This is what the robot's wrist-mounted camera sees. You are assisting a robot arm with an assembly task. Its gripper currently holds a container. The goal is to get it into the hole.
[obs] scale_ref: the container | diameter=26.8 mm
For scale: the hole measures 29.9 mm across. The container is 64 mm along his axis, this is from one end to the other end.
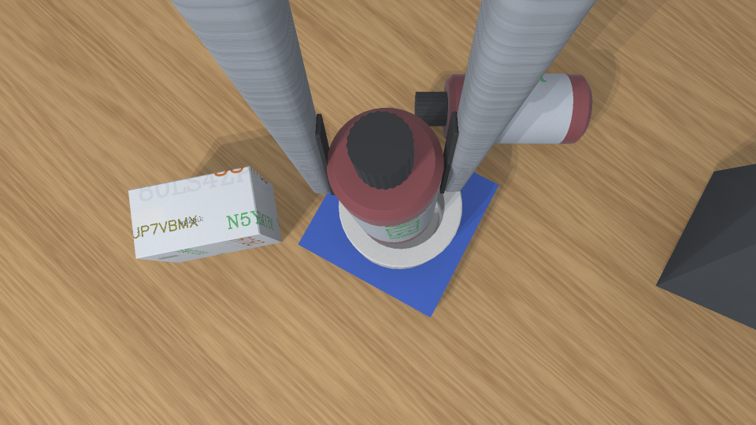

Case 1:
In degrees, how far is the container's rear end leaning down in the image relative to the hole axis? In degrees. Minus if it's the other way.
-1
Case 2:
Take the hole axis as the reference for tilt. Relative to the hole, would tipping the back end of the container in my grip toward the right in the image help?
Yes
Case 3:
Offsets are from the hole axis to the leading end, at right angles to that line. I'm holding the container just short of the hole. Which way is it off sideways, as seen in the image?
Left.
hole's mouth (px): [400, 204]
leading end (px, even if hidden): [394, 205]
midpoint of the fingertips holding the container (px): [387, 185]
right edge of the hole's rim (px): [444, 204]
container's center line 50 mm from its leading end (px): [384, 163]
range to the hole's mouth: 15.3 cm
